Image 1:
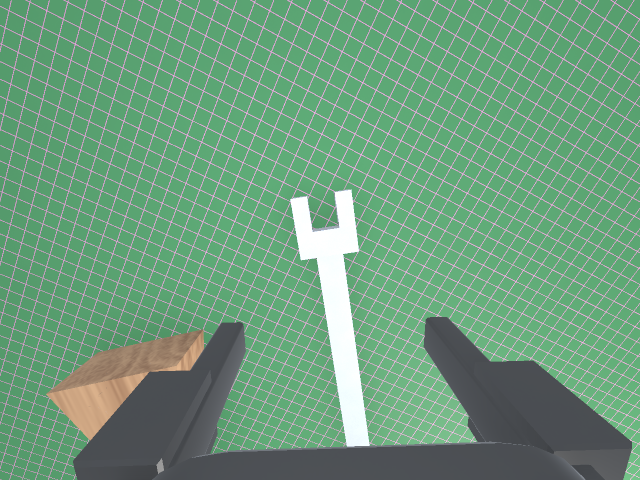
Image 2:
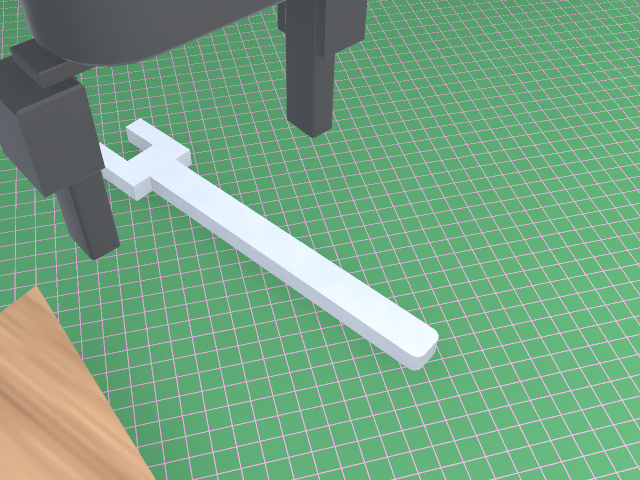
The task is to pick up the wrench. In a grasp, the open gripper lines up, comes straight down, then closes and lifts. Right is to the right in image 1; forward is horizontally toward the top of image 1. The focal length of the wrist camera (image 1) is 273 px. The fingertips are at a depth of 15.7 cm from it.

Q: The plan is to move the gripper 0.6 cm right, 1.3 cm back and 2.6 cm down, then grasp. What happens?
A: It's held firmly, and lifts cleanly.
